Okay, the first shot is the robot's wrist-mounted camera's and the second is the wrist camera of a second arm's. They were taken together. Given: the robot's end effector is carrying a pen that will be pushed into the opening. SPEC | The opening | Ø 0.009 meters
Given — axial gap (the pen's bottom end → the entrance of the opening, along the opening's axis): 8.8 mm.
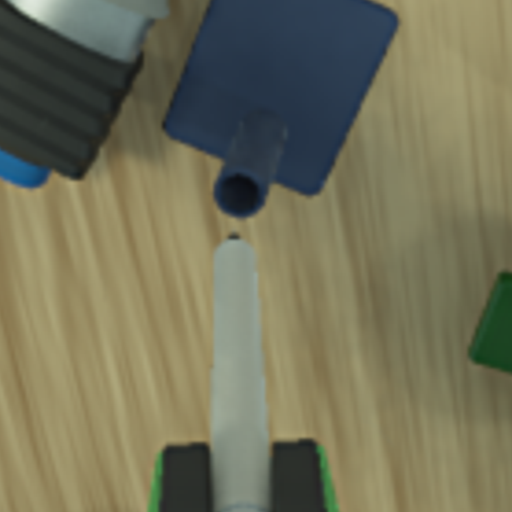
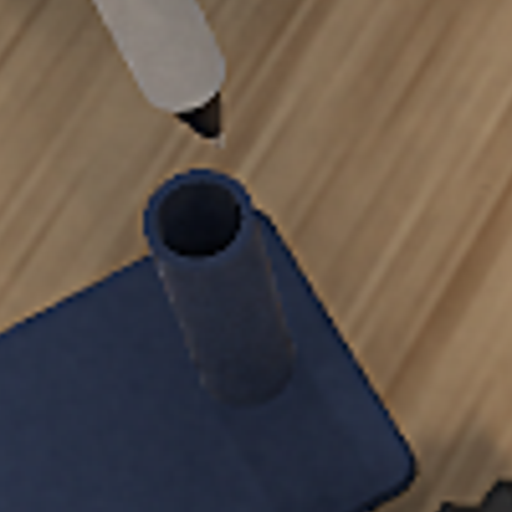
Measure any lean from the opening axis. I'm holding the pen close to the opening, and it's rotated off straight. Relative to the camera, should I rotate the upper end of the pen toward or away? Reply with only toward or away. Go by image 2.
toward
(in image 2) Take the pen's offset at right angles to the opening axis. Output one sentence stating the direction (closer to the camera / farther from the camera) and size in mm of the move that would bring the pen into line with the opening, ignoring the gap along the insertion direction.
Move it 2.9 mm closer to the camera.
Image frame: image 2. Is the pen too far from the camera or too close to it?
Too far from the camera, by 2.9 mm.
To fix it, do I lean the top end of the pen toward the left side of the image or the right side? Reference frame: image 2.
Right side
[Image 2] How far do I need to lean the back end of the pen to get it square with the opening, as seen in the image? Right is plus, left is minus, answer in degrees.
6°
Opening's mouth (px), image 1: (239, 193)
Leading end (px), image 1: (233, 232)
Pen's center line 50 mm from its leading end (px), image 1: (237, 346)
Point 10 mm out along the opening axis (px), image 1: (232, 211)
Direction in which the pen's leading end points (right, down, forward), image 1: [-0.03, -0.42, 0.91]
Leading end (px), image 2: (219, 145)
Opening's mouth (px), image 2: (198, 219)
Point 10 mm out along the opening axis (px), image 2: (184, 176)
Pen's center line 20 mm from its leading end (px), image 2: (162, 34)
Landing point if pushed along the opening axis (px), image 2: (230, 183)
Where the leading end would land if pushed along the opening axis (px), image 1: (239, 215)
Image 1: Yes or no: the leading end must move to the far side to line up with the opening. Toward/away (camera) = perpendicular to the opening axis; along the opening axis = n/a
No
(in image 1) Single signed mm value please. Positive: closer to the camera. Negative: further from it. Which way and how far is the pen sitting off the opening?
-4.8
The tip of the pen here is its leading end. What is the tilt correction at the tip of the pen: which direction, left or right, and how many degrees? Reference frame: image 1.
Right, 8°
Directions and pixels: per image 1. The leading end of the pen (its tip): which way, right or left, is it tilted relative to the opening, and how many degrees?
Left, 8°
